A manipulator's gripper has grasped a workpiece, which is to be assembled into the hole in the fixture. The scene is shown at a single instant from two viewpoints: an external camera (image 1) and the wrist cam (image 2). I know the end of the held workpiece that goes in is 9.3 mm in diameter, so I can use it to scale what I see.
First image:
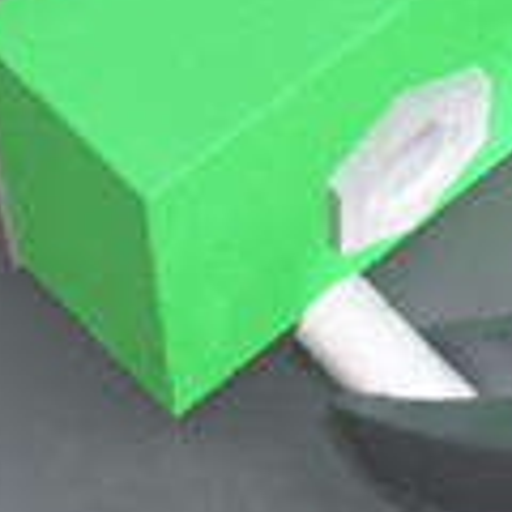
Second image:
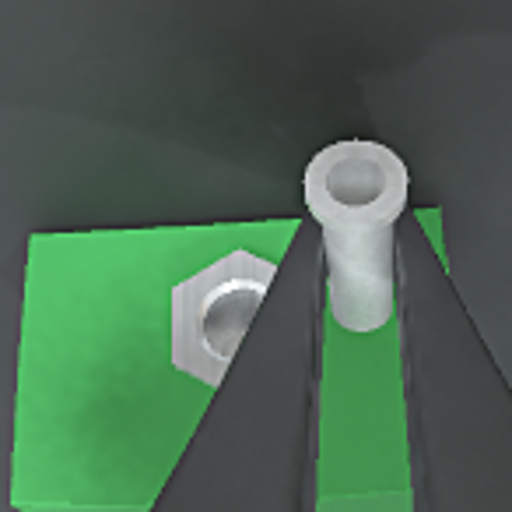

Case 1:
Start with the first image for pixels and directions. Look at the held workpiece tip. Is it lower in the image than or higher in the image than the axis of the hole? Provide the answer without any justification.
Lower
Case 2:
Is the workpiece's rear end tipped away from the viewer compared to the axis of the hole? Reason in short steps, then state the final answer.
Tip at (328,307)
10 mm back along its center line: (393,373)
If it were straight, that would be at (393,370)
The difference has a component of 3.2 px away from the viewer
At about 3.12 px/mm, that's 3.2 / 3.12 = 1.0 mm
Its rear end leans asin(1.0 / 10) = 6° that way, so its tip points toward the viewer
Answer: Yes
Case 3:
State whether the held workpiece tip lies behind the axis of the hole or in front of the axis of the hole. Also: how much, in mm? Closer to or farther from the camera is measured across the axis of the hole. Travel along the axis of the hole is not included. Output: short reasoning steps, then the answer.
The first image: tip at (328,307), hole at (415,167)
The second image: tip at (362,303), hole at (240,321)
Let g be the gap along the axis, d the offset away from the first image's camera, and s the offset downward in the first image
s ≈ 17.1 mm
In the first image it looks 3.1 mm out along the axis: 0.93 g + 0.37 d - 0.01 s = 3.1
In the second image it looks -3.5 mm out along the axis: 0.38 g + 0.92 d + 0.09 s = -3.5
Solving: g = 6.8 mm, d = -8.3 mm
Answer: 8.3 mm in front
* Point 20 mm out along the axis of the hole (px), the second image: (222,269)
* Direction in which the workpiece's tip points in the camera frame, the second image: [0.04, 0.66, 0.75]
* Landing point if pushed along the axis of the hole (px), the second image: (362,320)
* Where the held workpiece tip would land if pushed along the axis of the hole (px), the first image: (284,265)
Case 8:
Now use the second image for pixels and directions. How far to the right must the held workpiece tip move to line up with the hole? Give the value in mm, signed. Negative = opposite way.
-18.7
